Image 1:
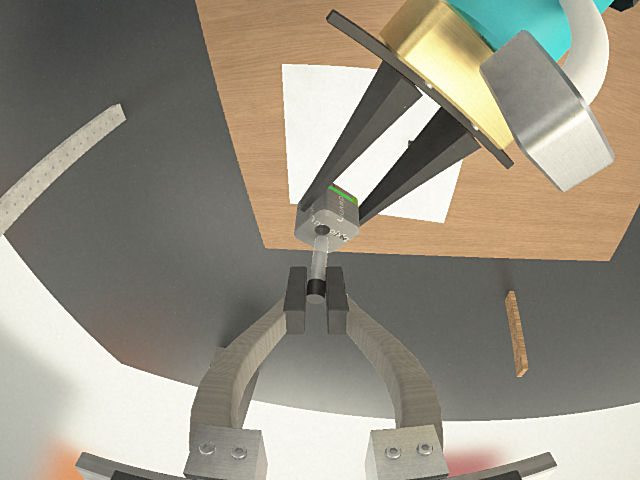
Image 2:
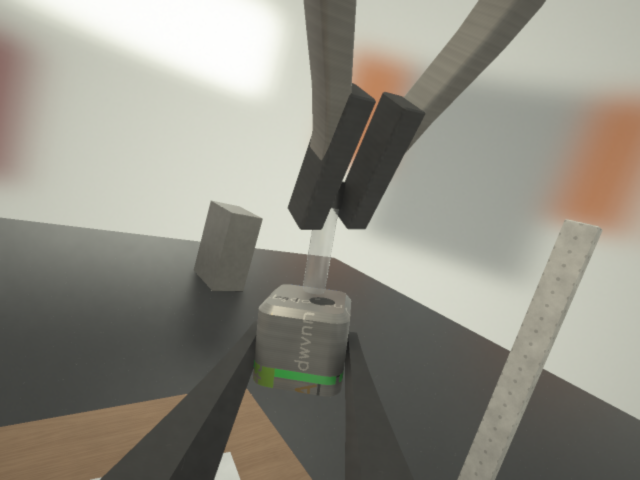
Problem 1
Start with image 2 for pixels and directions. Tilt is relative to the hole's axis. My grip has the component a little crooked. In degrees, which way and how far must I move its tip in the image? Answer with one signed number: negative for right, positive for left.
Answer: -3°
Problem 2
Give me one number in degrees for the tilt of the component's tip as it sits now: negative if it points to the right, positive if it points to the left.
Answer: +3°
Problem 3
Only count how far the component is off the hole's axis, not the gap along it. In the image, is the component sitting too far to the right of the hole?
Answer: No
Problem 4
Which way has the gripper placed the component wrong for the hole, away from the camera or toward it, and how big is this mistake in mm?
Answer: Away from the camera, 6 mm.
